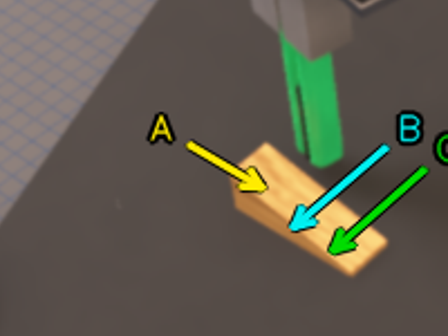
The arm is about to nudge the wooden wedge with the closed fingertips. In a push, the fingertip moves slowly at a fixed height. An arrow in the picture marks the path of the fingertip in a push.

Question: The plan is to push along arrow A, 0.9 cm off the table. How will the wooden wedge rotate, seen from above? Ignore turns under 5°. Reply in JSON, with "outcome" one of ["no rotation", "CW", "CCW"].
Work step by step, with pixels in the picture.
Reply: The push goes from (190, 145) to (261, 187).
In the picture, it goes mostly right.
The center of mass is at (294, 205).
The push's line passes through the center of mass.
Pushing right, through the center of mass, slides it with almost no turn.
Answer: {"outcome": "no rotation"}
